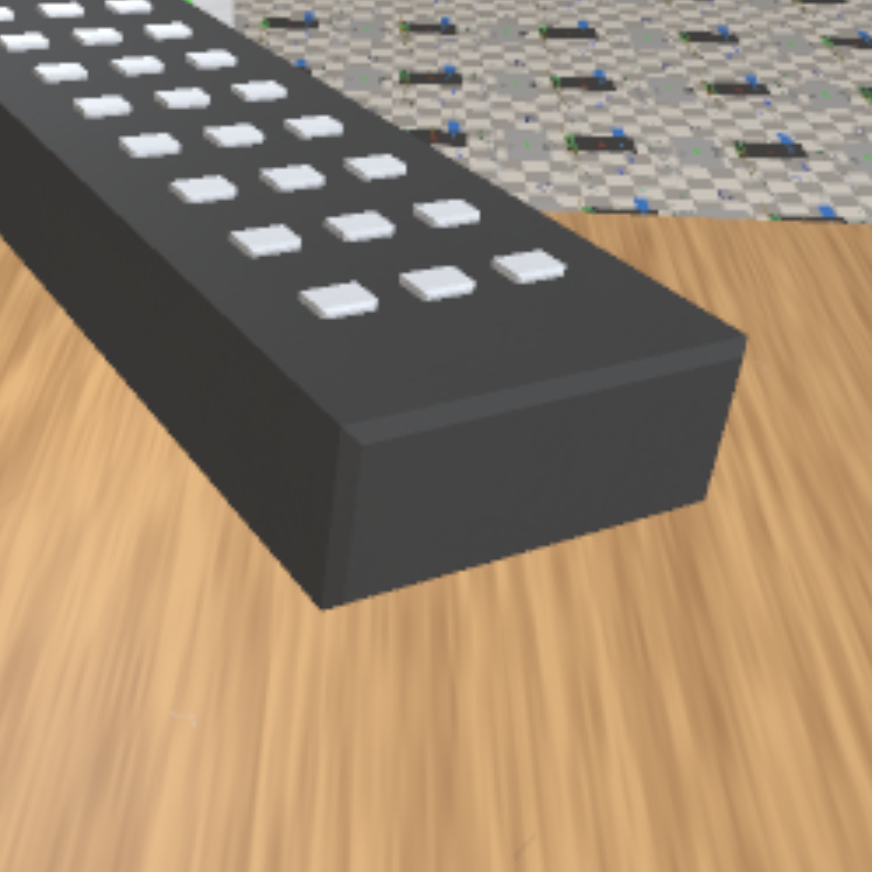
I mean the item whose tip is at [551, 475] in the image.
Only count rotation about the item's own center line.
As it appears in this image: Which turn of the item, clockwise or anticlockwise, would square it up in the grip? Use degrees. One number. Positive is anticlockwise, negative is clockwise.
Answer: 5
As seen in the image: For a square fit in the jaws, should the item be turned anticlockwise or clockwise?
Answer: Anticlockwise
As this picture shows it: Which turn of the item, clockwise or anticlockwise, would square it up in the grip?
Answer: Anticlockwise
